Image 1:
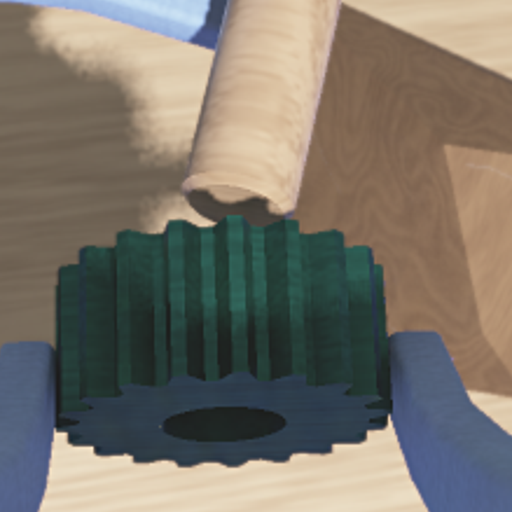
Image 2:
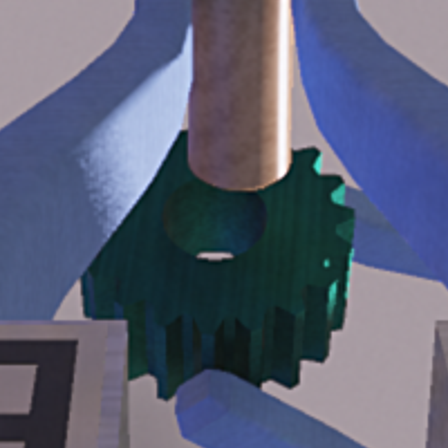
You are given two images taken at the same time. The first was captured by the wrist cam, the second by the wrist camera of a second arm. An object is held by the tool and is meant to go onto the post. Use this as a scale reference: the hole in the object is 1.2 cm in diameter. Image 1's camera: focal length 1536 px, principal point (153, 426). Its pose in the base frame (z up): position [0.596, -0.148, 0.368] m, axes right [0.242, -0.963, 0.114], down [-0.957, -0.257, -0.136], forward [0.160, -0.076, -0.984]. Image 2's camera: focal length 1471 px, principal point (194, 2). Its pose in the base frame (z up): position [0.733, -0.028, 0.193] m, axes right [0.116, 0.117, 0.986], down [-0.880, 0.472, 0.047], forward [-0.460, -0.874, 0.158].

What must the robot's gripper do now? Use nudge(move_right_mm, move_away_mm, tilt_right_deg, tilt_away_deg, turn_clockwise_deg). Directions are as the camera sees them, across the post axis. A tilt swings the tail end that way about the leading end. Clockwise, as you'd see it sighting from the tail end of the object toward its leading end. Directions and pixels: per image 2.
nudge(2.7, 0.1, 0, -14, 0)
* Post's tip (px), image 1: (235, 208)
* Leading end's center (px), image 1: (218, 282)
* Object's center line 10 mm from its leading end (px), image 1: (221, 380)
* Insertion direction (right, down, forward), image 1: [0.23, -0.93, 0.28]
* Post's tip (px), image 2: (238, 165)
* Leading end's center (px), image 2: (215, 216)
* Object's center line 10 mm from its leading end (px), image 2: (214, 269)
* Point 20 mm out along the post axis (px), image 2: (238, 305)
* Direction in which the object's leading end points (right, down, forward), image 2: [-0.01, -0.73, -0.68]
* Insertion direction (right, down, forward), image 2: [-0.01, -0.88, -0.48]
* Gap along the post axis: 7 mm
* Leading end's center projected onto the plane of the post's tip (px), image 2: (214, 166)
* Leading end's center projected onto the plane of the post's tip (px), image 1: (233, 219)
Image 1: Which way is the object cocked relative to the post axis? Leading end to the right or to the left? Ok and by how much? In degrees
Left, 14.3 degrees
